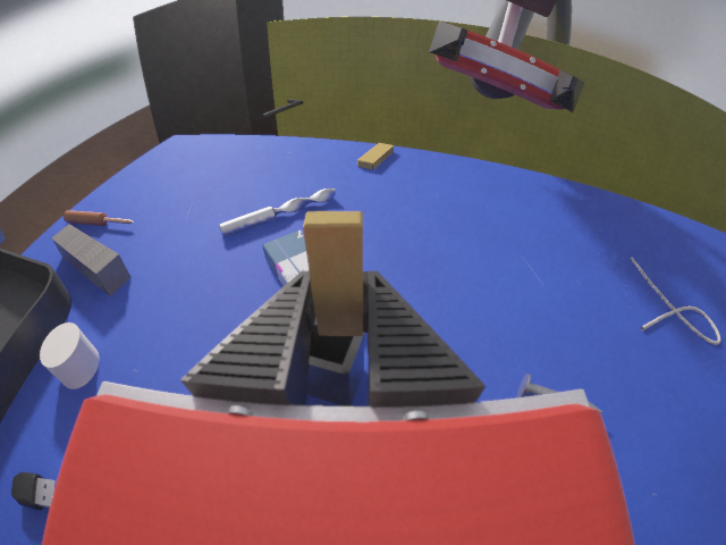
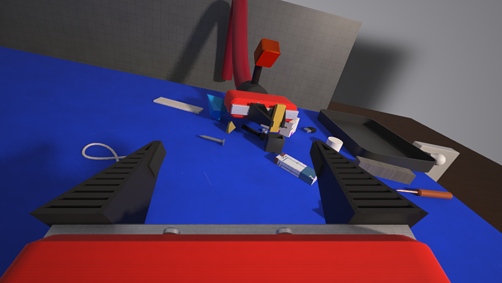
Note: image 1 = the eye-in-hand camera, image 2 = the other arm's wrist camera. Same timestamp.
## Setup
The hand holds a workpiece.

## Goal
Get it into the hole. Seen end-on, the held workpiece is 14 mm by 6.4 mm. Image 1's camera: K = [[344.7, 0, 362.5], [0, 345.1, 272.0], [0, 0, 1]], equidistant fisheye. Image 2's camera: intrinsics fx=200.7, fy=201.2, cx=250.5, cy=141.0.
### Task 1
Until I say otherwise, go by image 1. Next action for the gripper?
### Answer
Roll the workpiece 17° clockwise, as seen from its top. Move the workpiece 7.6 mm to the left. Then guide it straight in.
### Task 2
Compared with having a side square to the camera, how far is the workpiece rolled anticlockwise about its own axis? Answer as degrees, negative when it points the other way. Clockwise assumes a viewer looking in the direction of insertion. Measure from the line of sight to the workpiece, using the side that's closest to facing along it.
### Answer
-6
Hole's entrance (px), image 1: [320, 341]
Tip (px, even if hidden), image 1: [341, 329]
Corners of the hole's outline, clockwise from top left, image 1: [300, 320], [354, 334], [342, 365], [285, 348]
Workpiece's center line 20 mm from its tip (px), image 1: [338, 285]
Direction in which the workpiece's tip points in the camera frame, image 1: [0.00, 0.73, 0.69]
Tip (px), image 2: [273, 131]
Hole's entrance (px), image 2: [276, 136]
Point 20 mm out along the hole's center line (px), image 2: [279, 124]
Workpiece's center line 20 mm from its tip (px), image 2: [276, 119]
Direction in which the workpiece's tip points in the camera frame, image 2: [-0.21, 0.86, 0.46]
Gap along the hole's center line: 7.8 mm
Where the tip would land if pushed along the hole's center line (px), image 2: [271, 135]
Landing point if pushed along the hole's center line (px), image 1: [342, 342]
